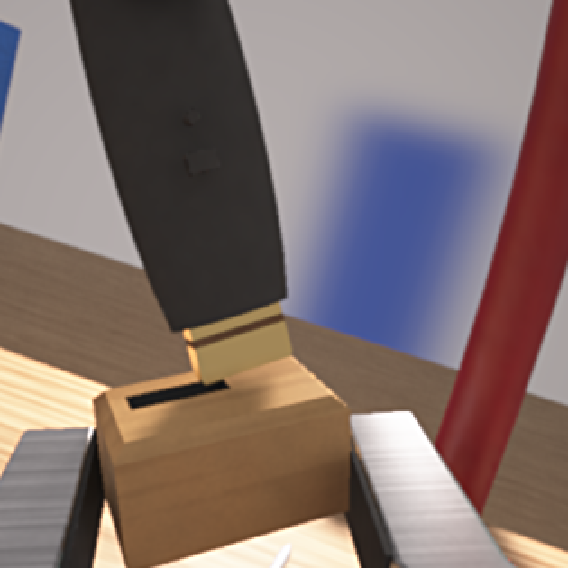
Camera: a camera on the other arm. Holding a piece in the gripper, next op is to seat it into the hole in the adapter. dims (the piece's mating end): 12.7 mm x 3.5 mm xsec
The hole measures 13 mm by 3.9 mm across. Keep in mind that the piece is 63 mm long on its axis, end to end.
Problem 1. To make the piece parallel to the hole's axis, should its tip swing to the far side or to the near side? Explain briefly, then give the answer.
If it were straight, the piece would be seen about 65° from end-on
It's seen about 75° from end-on
Its back end leans 75 - 65 = 10° to the far side, so its tip points to the near side
Answer: far side

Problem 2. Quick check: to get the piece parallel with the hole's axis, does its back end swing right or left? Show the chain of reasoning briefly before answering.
Tip at [244, 367]
30 mm back along its center line: [187, 144]
If it were straight, that would be at [231, 137]
The difference has a component of 43.3 px left
At about 8.1 px/mm, that's 43.3 / 8.1 = 5.3 mm
Its back end leans asin(5.3 / 30) = 10° that way, so its tip points right
Answer: right

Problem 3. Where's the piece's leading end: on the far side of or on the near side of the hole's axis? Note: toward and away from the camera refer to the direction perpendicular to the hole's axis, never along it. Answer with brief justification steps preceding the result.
Tip at [244, 367], hole at [178, 392]
Gap along the axis ≈ 1.2 mm
Pushed straight in, it lands at [245, 376]
Its miss has a component of 11.0 px to the far side
Scale that way ≈ 3.52 px/mm
Offset = 11.0 / 3.52 = 3.1 mm
Answer: far side

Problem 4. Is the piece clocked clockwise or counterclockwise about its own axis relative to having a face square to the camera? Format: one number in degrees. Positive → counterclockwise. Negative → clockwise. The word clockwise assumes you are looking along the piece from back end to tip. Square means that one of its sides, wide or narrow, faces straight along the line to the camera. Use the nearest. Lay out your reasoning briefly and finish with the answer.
Across its tip, its midline runs from [202, 382] to [285, 354]
Square to the camera, that would run from [200, 379] to [289, 356]
So it's rolled about 16° counterclockwise
Answer: 16

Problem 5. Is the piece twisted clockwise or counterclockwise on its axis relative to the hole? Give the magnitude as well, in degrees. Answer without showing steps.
0°

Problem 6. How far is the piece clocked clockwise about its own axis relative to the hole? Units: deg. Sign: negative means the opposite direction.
0

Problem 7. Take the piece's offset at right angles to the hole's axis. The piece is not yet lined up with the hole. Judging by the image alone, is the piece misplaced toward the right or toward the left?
Toward the right

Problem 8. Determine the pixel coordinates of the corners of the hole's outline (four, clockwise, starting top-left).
[124, 396], [221, 376], [231, 388], [130, 410]

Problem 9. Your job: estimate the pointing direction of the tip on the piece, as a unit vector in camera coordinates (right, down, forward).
[0.25, 0.96, 0.09]

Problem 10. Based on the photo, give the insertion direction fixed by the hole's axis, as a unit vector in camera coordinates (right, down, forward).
[0.06, 0.96, 0.27]
